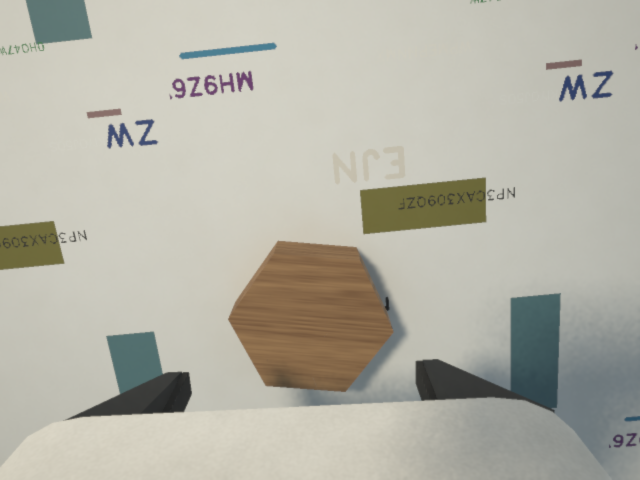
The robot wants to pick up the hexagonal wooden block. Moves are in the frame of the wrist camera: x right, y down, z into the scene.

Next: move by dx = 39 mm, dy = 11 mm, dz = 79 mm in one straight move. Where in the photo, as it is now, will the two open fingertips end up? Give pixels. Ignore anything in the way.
(314, 358) and (464, 350)

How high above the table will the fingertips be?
8 mm

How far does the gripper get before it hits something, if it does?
About 74 mm

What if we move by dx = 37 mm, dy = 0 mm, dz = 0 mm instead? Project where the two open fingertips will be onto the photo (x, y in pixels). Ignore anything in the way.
(306, 383) and (530, 372)

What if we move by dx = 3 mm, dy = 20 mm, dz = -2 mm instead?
(198, 447) and (424, 437)
